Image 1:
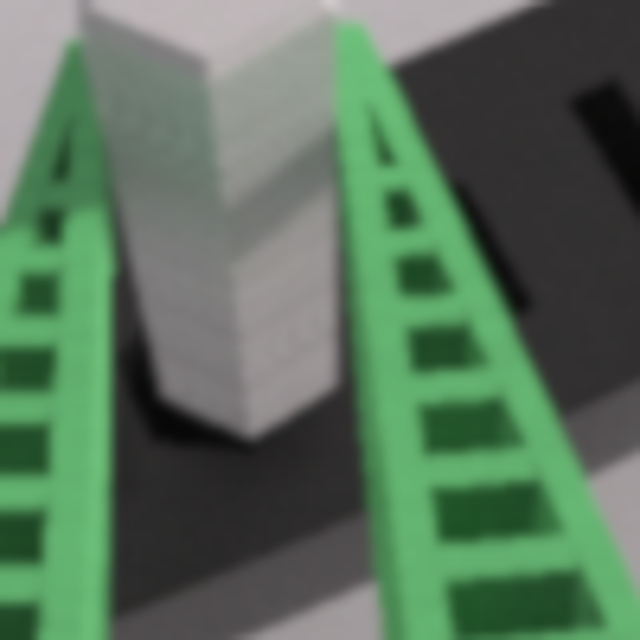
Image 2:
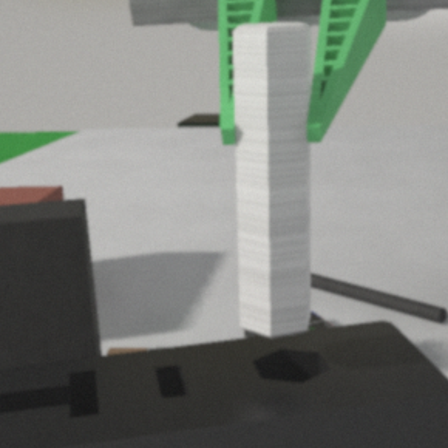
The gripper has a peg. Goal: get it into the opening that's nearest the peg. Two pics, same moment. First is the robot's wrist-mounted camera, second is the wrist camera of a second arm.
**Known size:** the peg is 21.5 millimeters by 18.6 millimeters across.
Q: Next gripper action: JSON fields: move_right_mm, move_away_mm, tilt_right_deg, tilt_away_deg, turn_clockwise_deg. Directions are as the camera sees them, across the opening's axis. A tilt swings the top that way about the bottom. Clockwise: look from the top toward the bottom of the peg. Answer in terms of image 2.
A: {"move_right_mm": 3.8, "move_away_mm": -2.7, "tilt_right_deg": -2, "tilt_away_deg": 1, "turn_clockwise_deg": -22}
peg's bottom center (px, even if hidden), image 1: x=247, y=350
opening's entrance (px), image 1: x=211, y=369
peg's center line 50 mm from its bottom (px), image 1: x=224, y=149
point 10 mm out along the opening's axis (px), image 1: x=209, y=339
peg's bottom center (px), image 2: x=275, y=324
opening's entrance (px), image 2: x=290, y=365
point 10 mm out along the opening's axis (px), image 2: x=289, y=332
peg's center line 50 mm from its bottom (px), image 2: x=273, y=151
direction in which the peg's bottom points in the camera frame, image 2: [0.03, 0.96, 0.29]
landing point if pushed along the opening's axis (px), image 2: x=277, y=361
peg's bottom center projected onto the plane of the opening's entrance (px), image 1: x=248, y=383
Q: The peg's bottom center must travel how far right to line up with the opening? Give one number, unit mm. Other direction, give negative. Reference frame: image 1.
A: -4
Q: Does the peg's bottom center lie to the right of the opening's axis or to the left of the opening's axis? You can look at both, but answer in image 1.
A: right
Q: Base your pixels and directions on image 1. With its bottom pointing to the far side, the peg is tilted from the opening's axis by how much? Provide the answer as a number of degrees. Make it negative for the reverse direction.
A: 0
